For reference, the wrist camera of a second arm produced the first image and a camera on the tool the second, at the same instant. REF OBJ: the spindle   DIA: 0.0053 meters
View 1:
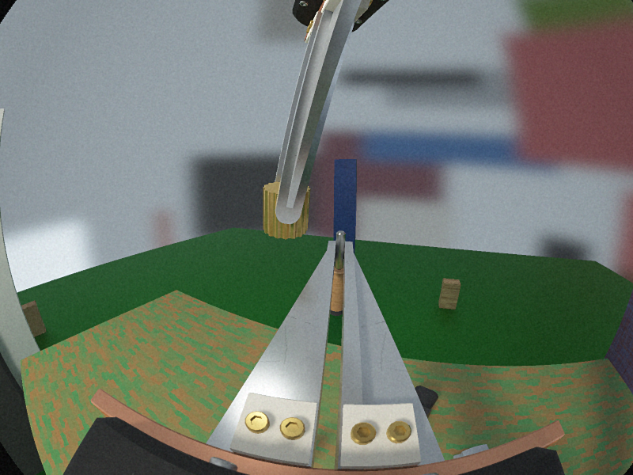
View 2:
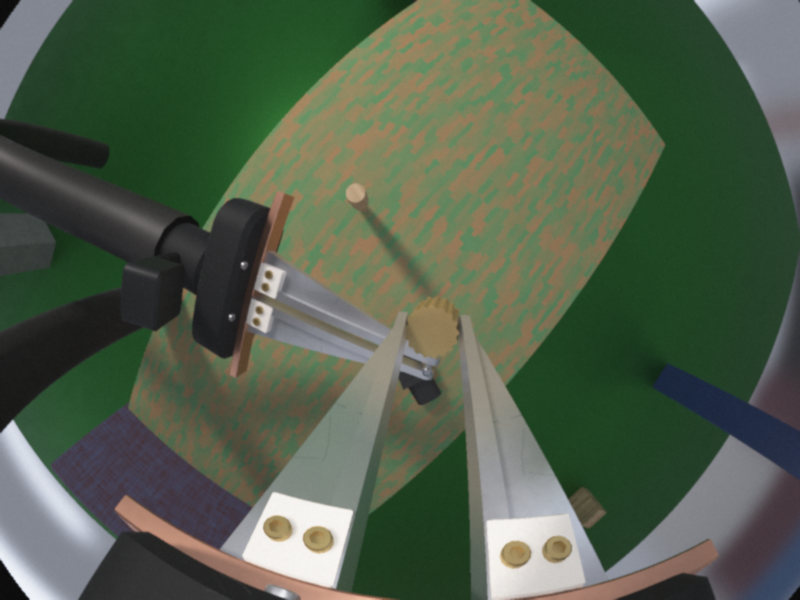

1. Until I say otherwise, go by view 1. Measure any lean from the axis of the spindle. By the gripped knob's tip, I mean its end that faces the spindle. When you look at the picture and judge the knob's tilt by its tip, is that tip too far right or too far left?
The tip is too far left.
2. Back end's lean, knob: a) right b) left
a
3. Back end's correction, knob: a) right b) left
b
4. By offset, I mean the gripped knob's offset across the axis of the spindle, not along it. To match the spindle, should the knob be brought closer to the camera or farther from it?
Farther
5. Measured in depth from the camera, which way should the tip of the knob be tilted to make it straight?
Toward the camera
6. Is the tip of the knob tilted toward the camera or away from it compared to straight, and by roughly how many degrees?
Away from the camera, 5°
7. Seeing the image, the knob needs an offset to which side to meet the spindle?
The right
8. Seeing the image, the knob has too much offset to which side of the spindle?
The left
